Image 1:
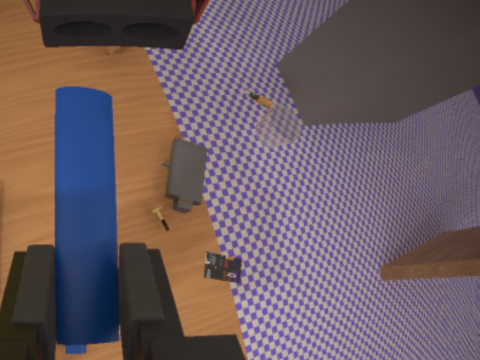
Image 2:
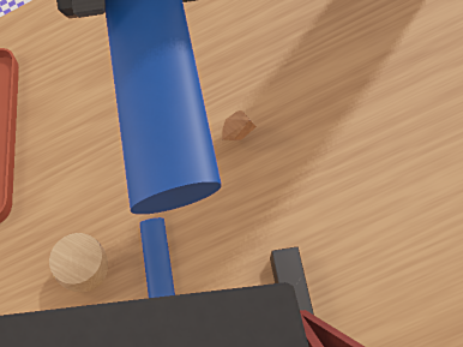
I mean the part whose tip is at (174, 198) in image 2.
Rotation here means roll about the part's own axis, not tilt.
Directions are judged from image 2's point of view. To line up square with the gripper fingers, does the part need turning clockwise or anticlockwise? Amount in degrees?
Clockwise, 18.9°
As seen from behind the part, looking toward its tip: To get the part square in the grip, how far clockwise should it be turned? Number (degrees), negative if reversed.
-18.9
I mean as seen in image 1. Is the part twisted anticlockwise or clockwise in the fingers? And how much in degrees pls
Clockwise, 18.9°
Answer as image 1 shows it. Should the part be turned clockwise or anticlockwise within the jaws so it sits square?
Anticlockwise
